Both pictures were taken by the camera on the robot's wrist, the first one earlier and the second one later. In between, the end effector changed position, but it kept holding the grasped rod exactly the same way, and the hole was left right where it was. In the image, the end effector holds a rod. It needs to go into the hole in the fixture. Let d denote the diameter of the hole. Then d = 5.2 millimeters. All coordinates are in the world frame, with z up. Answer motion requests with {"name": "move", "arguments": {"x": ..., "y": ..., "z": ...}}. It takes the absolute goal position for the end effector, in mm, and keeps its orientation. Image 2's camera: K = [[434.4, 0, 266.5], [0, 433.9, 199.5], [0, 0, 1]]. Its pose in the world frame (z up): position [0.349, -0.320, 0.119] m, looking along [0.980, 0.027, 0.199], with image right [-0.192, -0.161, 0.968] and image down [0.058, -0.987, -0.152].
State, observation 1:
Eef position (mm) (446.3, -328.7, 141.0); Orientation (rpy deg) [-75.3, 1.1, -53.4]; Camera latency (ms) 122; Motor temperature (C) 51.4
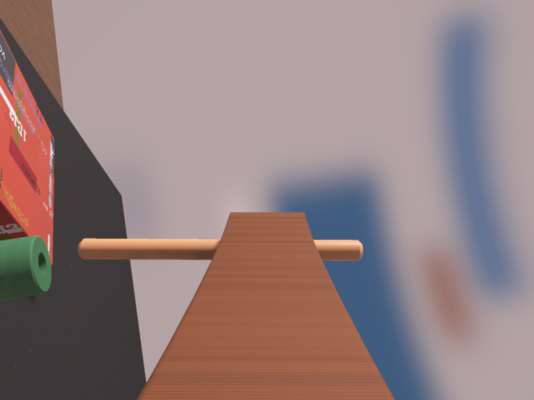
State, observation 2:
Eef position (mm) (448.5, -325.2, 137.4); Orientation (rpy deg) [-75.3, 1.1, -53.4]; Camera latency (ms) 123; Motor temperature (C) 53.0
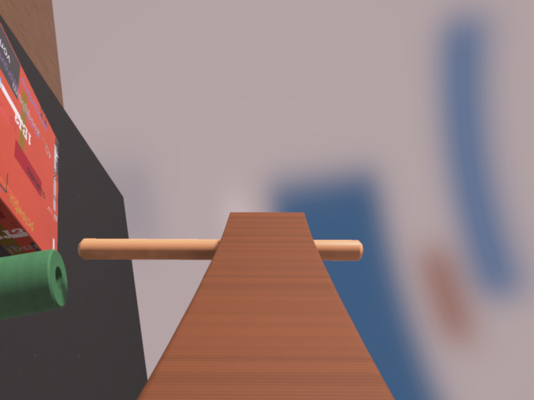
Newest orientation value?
[-75.3, 1.1, -53.4]

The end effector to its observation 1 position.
{"name": "move", "arguments": {"x": 446.3, "y": -328.7, "z": 141.0}}
